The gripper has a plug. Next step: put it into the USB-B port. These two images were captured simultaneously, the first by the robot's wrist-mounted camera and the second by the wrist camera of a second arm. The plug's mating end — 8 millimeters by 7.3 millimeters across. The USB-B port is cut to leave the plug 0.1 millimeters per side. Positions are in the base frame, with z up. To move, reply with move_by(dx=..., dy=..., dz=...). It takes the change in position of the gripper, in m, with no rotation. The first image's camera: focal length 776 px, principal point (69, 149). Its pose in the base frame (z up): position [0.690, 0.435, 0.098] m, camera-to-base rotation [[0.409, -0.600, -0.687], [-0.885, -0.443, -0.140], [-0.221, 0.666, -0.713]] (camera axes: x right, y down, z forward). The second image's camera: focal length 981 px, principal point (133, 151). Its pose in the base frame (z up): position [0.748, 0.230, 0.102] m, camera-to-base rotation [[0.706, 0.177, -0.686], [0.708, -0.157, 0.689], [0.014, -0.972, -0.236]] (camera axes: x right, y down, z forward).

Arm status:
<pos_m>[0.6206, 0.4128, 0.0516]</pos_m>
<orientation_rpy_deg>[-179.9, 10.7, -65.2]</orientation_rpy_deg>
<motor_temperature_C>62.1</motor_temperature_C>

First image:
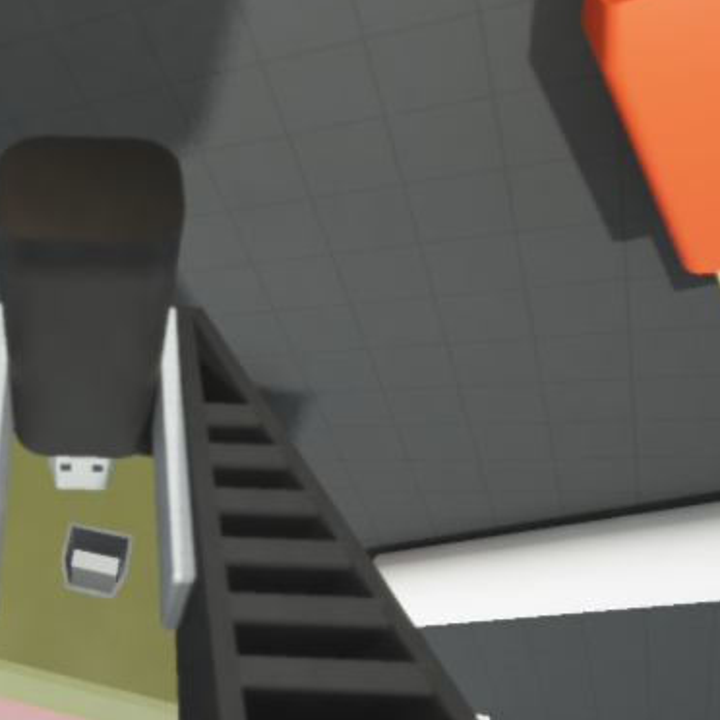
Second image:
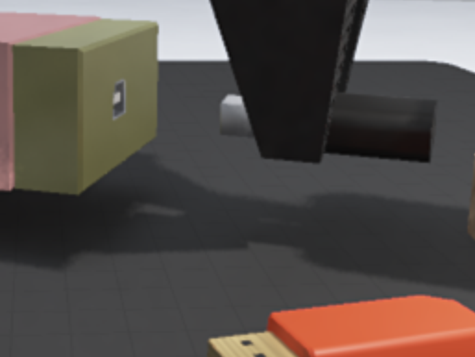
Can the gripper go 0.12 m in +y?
move_by(dx=0.0000, dy=0.1200, dz=0.0000)
